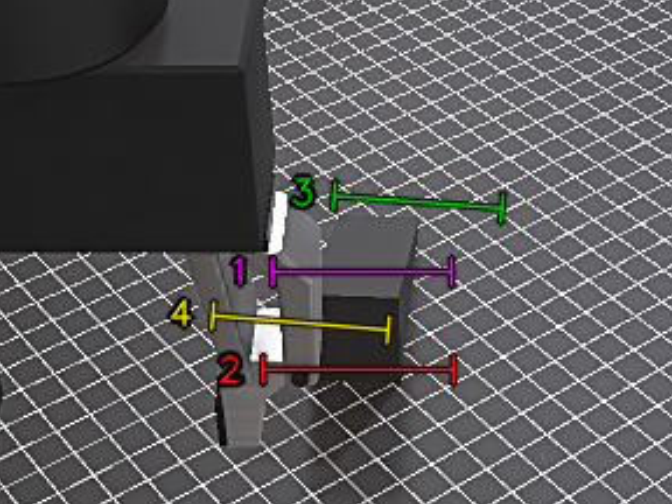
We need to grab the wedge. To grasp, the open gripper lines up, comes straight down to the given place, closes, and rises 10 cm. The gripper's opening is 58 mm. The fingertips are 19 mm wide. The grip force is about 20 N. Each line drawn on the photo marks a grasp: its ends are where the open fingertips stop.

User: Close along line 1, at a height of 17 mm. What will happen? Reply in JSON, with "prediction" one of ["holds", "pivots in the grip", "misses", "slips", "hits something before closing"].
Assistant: {"prediction": "holds"}
